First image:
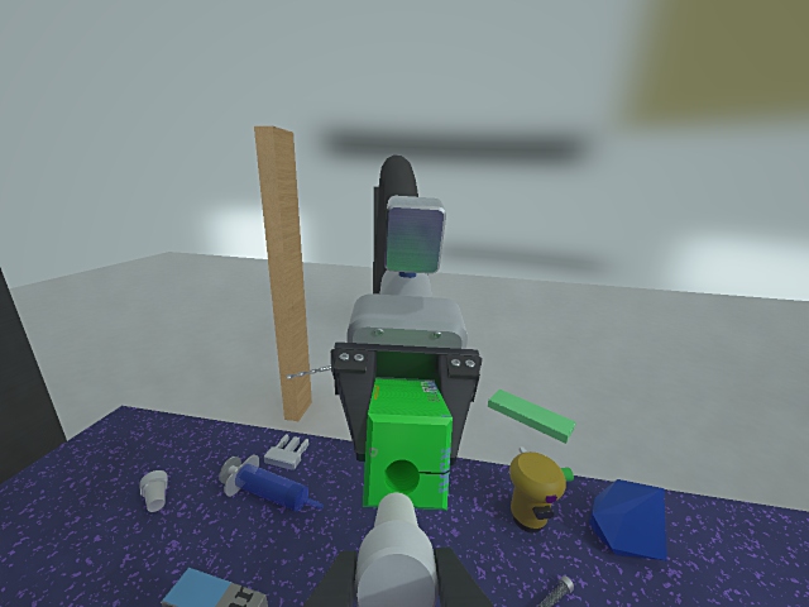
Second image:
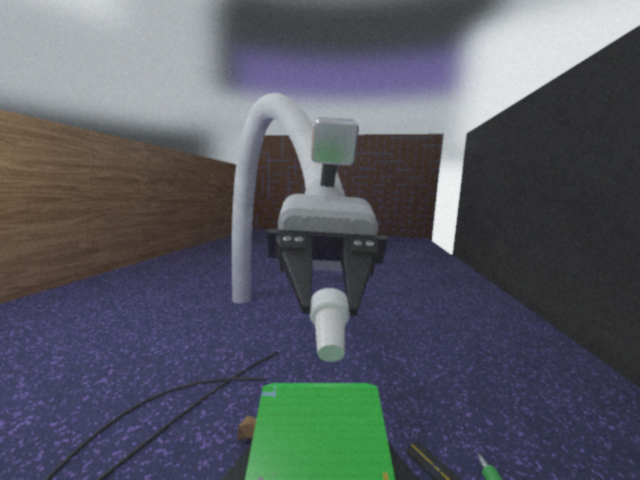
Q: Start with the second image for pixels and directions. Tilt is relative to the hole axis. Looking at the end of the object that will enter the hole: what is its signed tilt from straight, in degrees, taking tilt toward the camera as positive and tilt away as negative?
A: -2°
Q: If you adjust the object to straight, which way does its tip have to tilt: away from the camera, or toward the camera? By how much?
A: Toward the camera, 2 degrees
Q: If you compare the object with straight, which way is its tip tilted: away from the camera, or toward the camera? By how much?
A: Away from the camera, 2 degrees
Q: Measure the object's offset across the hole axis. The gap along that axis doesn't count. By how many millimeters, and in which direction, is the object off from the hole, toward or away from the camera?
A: 2.4 mm toward the camera
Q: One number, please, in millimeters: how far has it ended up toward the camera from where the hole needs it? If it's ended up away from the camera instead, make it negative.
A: +2.4 mm
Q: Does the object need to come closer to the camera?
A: No.
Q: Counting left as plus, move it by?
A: 2.8 mm
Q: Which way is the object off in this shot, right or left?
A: It's off to the right.
